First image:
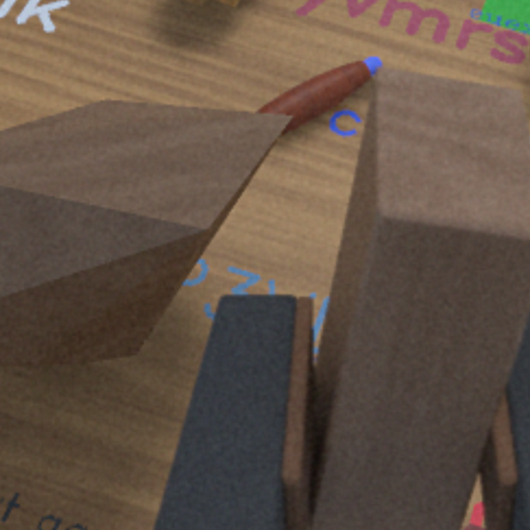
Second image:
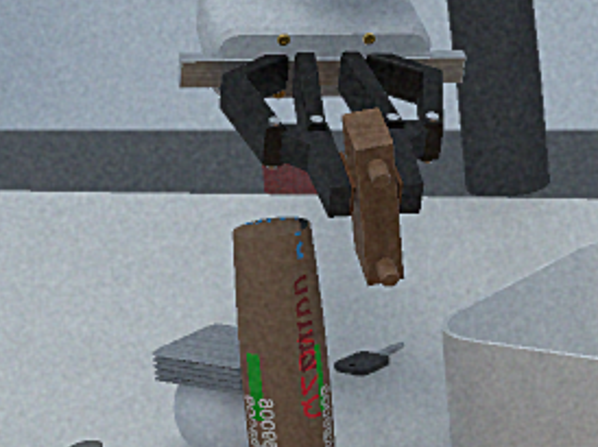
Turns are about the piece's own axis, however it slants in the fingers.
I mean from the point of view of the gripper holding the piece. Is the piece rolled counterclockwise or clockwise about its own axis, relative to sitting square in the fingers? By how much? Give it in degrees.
10 deg clockwise
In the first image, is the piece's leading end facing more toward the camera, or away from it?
away
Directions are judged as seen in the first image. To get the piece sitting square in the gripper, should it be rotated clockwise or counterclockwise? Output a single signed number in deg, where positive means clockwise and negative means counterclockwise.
-10
